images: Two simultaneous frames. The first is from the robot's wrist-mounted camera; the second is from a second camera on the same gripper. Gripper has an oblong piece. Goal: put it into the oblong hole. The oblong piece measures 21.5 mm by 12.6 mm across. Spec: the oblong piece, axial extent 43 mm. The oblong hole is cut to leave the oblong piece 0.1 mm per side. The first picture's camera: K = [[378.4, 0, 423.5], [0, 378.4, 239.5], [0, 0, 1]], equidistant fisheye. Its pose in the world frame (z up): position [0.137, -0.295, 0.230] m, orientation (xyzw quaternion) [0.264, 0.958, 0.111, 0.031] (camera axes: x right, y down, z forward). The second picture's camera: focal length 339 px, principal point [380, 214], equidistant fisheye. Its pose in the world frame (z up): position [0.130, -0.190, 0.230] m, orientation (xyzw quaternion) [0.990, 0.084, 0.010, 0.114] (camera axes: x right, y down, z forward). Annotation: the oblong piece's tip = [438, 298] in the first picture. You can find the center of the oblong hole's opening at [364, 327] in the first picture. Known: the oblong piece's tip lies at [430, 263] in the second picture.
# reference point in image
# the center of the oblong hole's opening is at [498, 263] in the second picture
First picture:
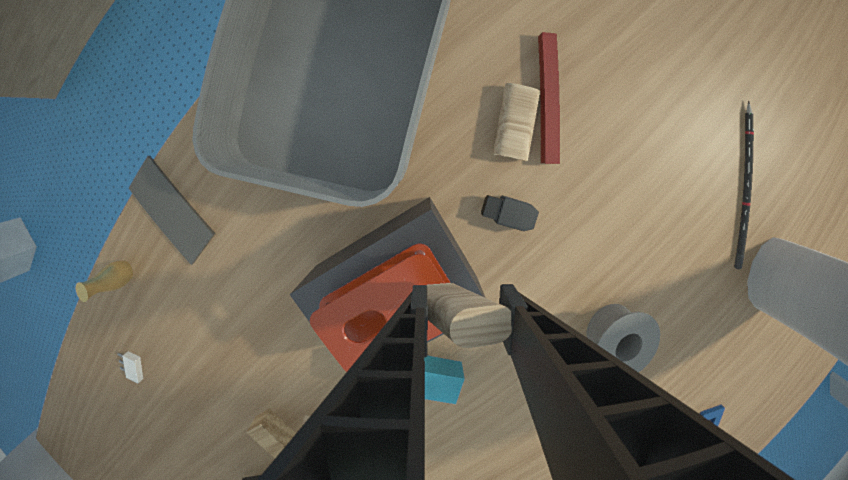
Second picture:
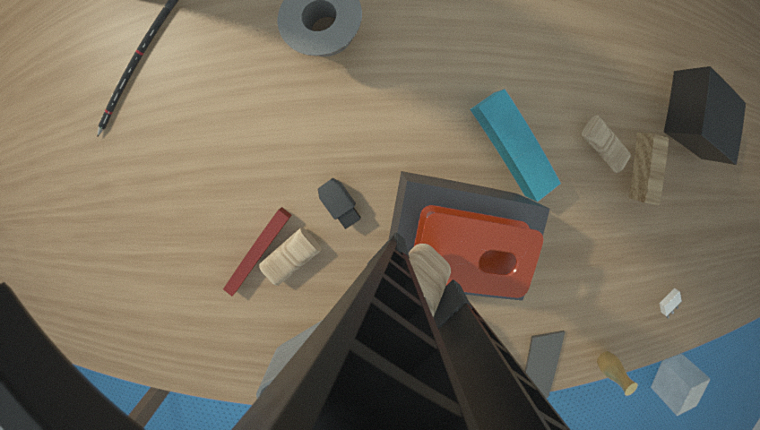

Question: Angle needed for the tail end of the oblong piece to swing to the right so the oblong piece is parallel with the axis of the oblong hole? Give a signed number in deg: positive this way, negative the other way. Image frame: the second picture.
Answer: 18.7
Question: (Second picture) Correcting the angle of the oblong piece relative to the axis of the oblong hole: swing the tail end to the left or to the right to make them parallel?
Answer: right
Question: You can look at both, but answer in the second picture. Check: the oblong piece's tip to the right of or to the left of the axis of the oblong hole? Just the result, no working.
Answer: left
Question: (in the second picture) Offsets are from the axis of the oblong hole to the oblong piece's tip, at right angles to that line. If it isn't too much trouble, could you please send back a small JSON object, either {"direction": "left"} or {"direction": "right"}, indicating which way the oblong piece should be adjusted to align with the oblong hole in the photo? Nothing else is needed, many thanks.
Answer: {"direction": "right"}
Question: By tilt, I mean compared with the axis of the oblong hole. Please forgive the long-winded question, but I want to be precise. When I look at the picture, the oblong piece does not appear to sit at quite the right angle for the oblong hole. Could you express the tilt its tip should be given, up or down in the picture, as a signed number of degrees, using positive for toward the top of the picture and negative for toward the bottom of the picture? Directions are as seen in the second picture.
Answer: +2.9°
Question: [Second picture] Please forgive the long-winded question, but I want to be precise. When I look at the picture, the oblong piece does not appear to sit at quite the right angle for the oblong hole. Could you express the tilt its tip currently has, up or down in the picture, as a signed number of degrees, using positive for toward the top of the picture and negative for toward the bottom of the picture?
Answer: -2.9°
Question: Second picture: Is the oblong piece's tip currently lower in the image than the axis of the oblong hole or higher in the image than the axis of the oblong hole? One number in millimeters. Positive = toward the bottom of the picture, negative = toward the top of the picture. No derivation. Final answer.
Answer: -6.3
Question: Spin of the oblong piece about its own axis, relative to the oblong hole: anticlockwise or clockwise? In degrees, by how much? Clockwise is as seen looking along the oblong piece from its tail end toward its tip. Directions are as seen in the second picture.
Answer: clockwise, 30.8°
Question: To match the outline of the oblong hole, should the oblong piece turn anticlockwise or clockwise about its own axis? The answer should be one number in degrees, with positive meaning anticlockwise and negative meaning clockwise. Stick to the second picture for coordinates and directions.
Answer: 30.8
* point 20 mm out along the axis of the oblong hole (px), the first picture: [357, 348]
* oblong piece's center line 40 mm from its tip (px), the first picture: [478, 323]
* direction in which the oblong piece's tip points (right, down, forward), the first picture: [-0.28, -0.05, 0.96]
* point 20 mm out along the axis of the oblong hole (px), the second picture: [512, 278]
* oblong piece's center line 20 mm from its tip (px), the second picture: [421, 278]
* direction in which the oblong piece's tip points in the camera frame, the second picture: [0.32, -0.17, 0.93]
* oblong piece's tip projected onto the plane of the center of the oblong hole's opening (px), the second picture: [426, 253]
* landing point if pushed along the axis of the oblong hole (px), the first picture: [437, 287]
